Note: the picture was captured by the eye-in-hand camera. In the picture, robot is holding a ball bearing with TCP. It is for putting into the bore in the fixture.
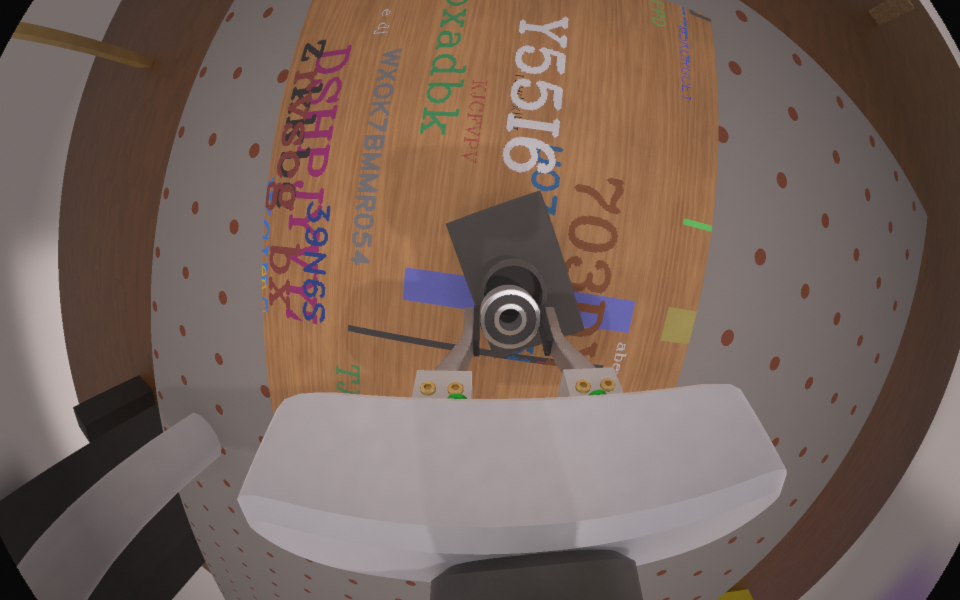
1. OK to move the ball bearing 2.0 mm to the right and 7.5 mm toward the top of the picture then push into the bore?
No. Tilt the ball bearing's tail end 6.0 deg to the left, pivoting on its leading end. Then make that move, and push it straight in.
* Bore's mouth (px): [513, 294]
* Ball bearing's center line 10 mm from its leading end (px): [510, 318]
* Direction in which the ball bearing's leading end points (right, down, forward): [0.00, -0.19, 0.98]
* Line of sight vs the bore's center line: 10.6 deg

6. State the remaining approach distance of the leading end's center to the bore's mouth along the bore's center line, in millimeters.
Hard to tell when looking along the axis: roughly 0 to 11 mm. A look from the side would settle it.
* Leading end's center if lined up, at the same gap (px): [513, 295]
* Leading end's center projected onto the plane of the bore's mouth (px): [508, 312]
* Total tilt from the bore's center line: 6.0 deg
